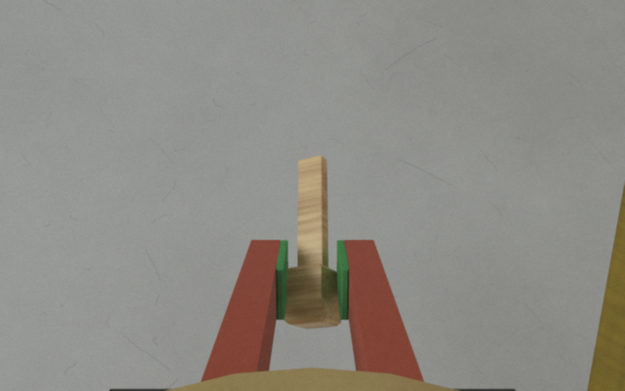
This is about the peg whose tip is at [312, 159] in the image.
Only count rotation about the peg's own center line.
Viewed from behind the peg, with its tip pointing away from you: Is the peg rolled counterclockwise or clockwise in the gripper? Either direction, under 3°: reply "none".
Counterclockwise

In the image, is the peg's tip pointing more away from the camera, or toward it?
Away

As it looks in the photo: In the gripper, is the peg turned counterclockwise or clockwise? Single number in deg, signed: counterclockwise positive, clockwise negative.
29
